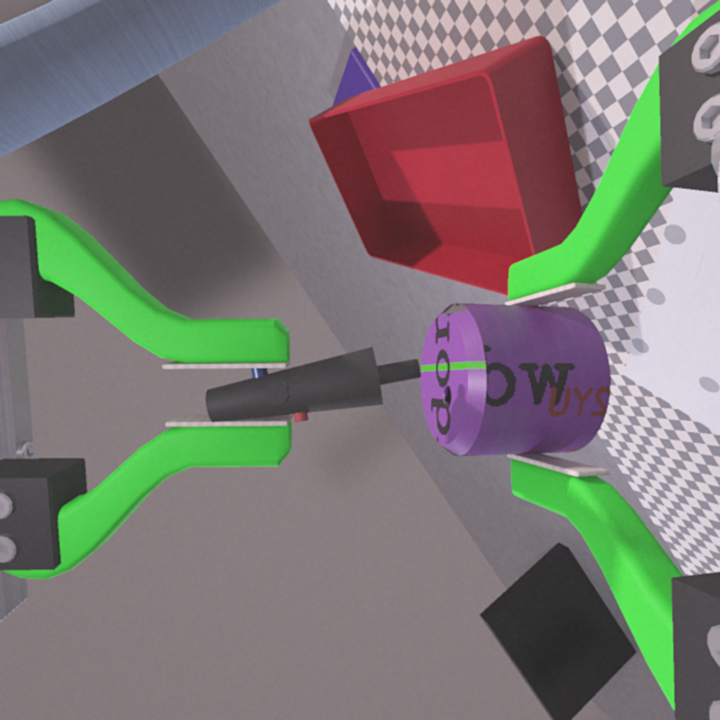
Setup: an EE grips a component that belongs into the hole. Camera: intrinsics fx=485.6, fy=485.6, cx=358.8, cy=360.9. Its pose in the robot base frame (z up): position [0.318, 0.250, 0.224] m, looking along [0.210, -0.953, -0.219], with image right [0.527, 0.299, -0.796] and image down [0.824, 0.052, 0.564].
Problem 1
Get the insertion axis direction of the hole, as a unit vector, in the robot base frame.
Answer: [0.56, 0.11, -0.82]

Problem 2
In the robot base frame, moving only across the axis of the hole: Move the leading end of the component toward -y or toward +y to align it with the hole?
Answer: -y

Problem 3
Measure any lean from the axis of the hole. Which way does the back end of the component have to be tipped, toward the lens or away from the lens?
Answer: Toward the lens

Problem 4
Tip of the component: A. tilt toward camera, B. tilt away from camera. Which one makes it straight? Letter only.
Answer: B

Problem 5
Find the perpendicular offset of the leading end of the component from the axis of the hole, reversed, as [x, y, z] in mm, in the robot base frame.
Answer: [5.1, -5.1, 2.8]

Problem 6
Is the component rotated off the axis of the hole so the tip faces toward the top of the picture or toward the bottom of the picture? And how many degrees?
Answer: up, 10°

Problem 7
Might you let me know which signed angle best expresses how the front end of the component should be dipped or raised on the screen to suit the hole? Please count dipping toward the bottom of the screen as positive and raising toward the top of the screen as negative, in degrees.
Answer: +10°

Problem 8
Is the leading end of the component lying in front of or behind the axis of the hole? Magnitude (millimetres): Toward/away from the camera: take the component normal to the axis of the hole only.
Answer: in front, 5.6 mm

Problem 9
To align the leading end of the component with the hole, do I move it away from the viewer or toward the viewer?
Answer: away

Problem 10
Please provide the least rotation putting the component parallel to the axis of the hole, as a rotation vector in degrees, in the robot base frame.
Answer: [-7, -11, -6]

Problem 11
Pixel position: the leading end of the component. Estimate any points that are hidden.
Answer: (418, 368)

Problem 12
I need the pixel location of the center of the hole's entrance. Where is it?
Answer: (447, 395)

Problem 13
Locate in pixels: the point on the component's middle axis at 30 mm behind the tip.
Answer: (256, 397)

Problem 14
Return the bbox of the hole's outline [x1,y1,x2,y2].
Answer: [443, 385, 451, 406]

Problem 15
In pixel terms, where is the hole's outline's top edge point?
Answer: (447, 385)

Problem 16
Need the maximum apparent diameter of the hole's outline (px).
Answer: 21 px

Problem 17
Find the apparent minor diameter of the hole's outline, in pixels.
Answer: 8 px

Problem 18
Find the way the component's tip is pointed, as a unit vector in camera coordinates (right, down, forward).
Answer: [0.98, -0.18, 0.02]

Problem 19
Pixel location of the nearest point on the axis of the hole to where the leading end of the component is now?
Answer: (409, 396)

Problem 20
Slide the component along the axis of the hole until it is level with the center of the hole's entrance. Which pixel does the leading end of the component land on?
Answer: (458, 368)

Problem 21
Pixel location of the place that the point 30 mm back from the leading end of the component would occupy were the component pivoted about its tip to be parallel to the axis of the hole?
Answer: (250, 367)
